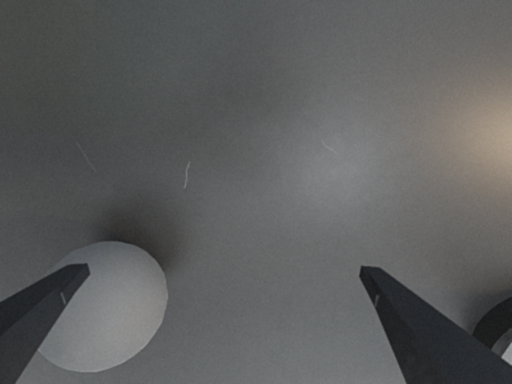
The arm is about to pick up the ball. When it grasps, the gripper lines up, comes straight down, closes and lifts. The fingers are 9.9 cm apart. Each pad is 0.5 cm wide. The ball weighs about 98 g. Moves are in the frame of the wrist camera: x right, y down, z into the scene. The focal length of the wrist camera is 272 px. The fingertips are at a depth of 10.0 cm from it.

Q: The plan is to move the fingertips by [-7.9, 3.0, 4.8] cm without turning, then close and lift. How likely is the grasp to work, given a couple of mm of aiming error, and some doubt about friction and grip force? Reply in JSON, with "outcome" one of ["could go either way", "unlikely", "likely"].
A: {"outcome": "likely"}

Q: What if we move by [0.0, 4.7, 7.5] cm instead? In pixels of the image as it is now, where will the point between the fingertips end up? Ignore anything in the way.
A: [238, 309]

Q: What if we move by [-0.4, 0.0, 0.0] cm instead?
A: [213, 269]

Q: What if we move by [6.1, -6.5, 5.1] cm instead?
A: [346, 126]

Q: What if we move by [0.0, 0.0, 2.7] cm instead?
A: [231, 252]
